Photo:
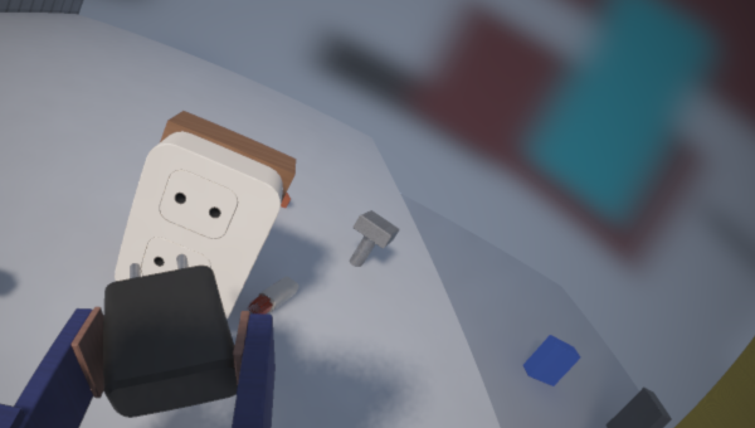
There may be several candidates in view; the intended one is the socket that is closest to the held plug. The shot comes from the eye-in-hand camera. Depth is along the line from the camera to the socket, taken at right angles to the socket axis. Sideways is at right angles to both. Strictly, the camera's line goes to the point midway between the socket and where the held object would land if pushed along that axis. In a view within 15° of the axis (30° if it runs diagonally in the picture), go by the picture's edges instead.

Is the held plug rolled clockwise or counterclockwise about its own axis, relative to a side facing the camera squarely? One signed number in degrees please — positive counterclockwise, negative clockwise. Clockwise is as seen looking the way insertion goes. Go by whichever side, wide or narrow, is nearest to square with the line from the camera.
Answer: +6
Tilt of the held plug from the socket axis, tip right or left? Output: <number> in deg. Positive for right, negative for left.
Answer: -21
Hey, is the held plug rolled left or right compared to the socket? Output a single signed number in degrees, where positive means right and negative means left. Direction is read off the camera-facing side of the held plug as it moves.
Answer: -25
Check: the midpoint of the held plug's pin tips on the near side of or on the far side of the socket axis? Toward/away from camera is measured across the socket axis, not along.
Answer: far side
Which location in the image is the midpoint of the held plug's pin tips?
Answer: [158, 262]
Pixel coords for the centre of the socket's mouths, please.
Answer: [197, 205]
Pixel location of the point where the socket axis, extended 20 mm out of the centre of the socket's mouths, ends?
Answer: [187, 222]
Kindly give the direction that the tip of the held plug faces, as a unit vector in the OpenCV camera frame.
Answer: [-0.34, -0.60, 0.72]
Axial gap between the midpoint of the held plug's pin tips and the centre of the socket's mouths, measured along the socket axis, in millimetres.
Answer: 53.2 mm
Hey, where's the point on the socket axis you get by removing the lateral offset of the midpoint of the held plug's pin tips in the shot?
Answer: [167, 258]
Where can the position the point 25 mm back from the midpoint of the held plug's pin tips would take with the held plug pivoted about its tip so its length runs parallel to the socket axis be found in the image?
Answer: [137, 298]
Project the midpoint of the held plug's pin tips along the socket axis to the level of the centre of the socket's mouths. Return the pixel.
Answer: [190, 208]
